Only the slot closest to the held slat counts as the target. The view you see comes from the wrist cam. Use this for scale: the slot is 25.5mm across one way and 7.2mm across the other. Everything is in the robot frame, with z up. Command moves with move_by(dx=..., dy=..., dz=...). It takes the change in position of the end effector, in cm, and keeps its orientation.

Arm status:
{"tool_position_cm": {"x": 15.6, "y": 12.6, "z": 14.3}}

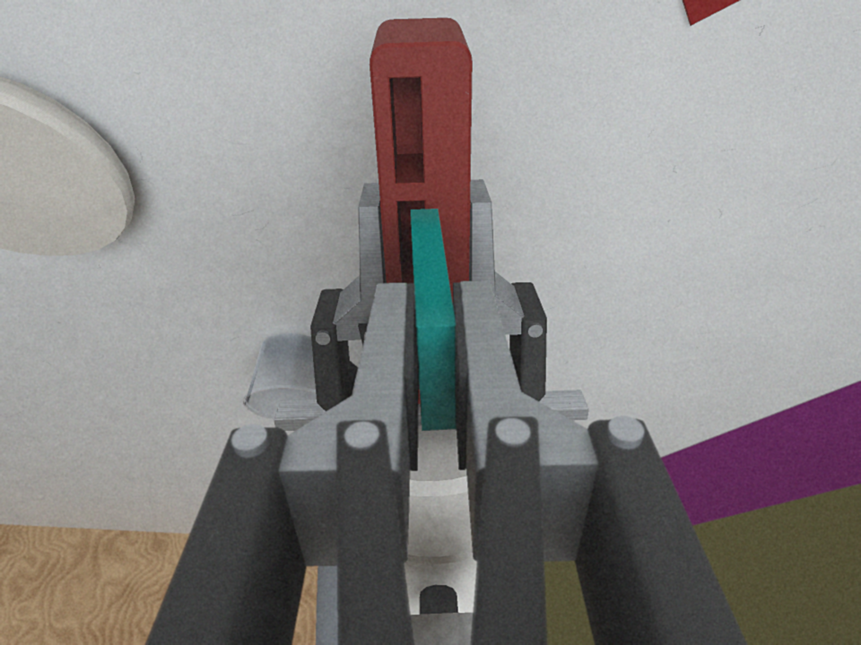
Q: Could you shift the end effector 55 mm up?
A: move_by(dx=0.0, dy=0.0, dz=5.5)
